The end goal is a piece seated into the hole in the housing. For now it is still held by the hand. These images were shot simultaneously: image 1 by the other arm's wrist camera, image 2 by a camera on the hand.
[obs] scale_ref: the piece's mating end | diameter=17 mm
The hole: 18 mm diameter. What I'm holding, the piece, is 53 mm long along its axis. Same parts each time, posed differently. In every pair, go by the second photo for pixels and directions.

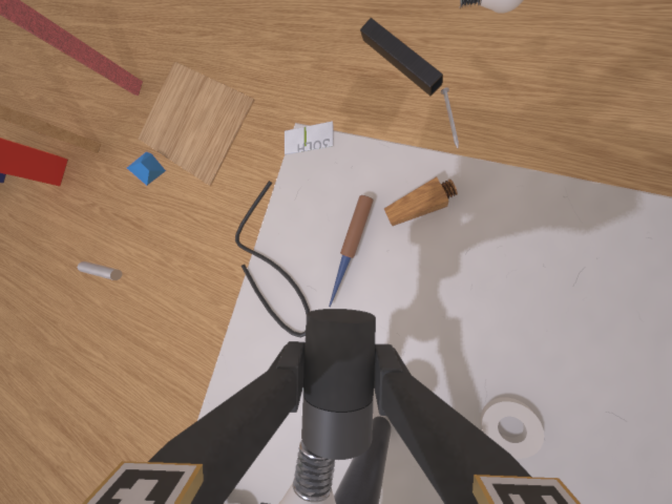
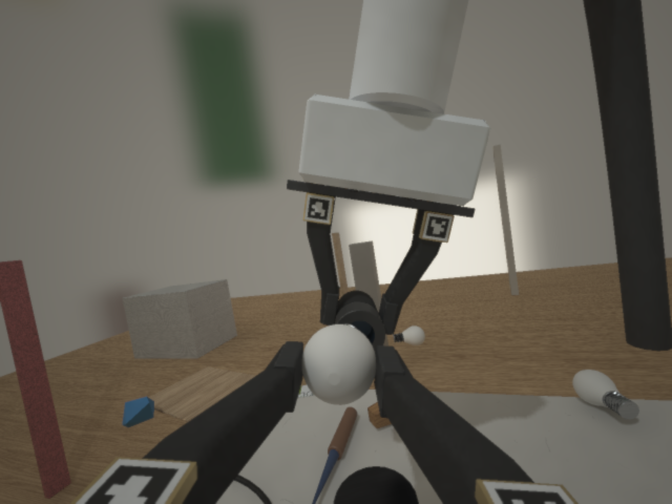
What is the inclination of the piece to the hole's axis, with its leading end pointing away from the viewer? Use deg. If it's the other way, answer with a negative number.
6
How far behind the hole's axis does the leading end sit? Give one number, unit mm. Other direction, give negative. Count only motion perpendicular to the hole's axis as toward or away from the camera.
-1.1
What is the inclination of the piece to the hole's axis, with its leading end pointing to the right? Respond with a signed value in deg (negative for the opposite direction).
5
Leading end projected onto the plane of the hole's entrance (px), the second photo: (346, 334)
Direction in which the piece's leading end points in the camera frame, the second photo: [0.13, 0.01, 0.99]
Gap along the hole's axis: 4.9 mm

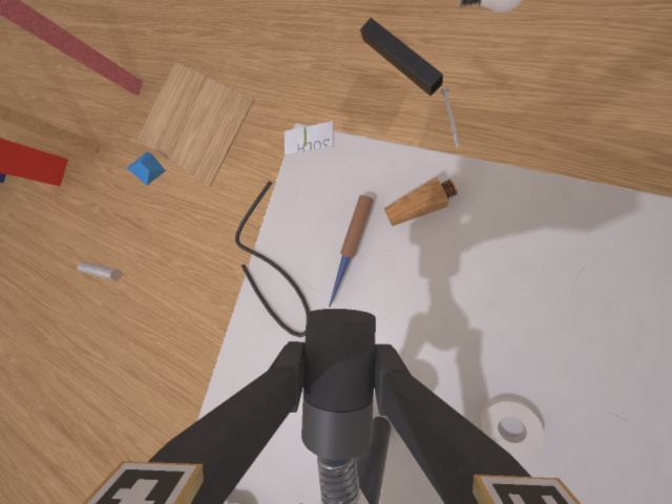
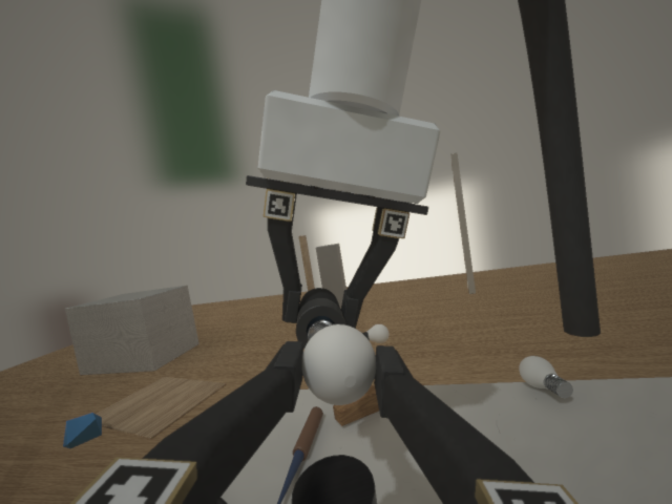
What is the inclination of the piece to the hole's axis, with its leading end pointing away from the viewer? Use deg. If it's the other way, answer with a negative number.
0
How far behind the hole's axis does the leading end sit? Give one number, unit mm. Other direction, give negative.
-0.5
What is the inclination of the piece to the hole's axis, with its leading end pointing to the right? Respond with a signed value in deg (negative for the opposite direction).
-10
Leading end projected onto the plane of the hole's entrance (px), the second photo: (321, 329)
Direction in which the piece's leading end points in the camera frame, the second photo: [-0.26, -0.06, 0.96]
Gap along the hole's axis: 7.3 mm

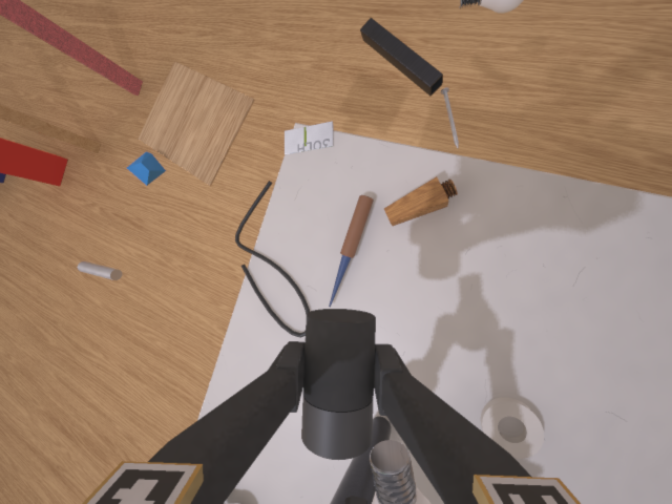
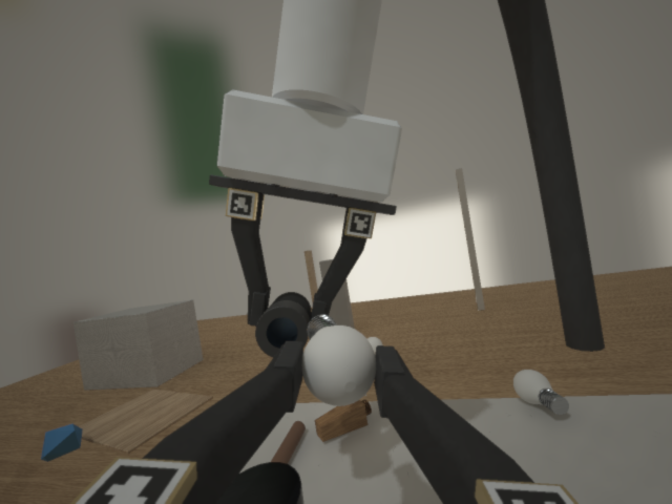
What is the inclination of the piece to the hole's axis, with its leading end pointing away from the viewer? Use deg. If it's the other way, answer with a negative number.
-6
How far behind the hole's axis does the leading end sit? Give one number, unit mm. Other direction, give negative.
-8.0
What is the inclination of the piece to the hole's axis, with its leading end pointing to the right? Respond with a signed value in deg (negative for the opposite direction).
-13
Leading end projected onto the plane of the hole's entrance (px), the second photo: (321, 326)
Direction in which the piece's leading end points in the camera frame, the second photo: [-0.26, -0.17, 0.95]
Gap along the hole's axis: 2.6 mm

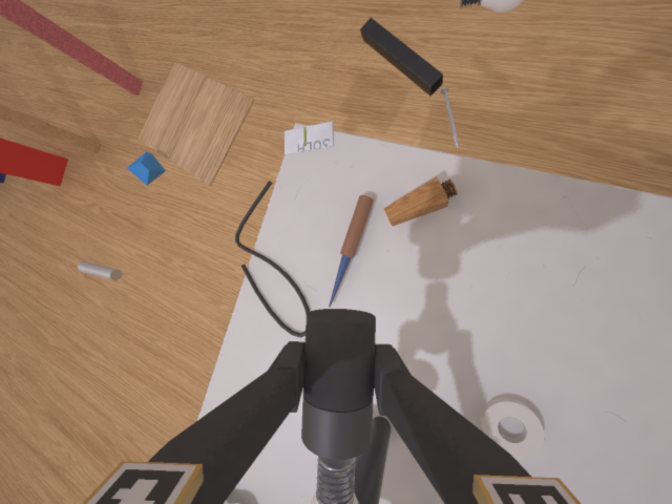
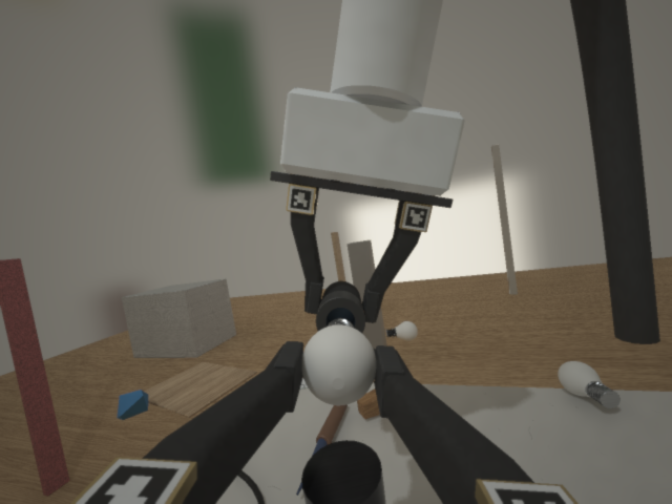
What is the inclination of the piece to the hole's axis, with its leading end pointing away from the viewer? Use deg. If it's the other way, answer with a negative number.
0
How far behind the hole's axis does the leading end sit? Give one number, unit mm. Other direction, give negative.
2.6
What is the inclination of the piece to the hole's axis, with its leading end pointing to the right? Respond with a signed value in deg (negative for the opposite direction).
0
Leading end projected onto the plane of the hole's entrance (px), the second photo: (340, 326)
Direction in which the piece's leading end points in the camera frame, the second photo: [0.03, -0.08, 1.00]
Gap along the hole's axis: 10.0 mm
